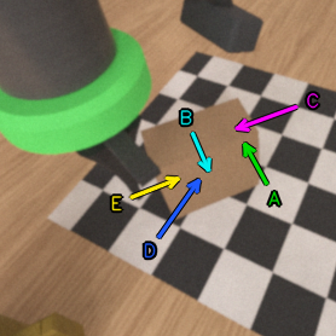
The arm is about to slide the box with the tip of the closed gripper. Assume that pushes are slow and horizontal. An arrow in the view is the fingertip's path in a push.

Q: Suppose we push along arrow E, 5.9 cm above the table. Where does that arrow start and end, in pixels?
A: From [131, 197] to [177, 179]

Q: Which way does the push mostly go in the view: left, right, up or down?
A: right

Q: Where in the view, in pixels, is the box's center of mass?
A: [205, 160]

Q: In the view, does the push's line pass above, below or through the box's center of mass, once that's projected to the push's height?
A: Below it

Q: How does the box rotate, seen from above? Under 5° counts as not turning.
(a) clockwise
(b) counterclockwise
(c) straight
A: b
